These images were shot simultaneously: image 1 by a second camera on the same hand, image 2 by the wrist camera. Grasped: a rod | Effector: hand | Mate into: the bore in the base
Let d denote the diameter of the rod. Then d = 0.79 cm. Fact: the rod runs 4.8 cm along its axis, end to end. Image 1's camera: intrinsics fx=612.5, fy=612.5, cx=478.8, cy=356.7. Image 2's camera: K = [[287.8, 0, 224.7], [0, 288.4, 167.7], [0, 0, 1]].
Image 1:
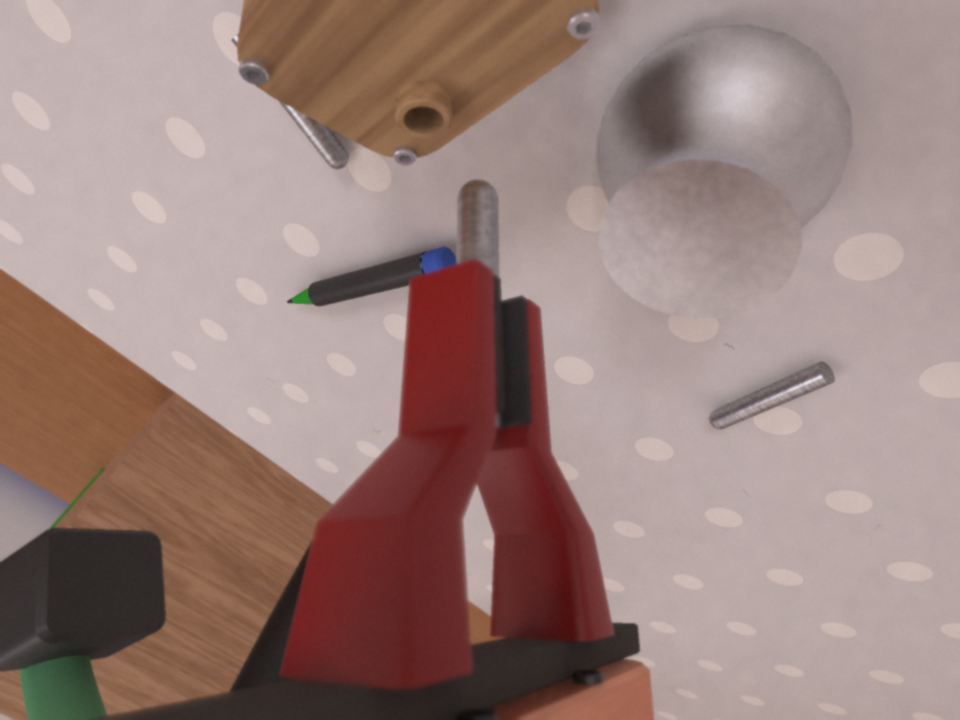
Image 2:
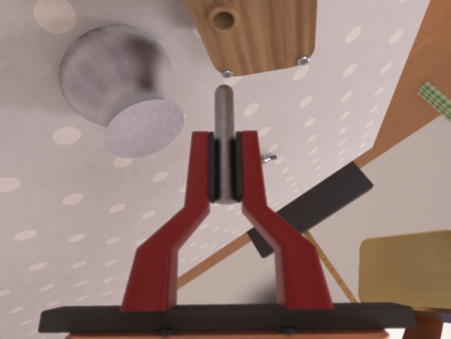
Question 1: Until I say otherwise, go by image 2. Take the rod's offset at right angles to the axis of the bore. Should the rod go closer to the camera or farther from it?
Closer
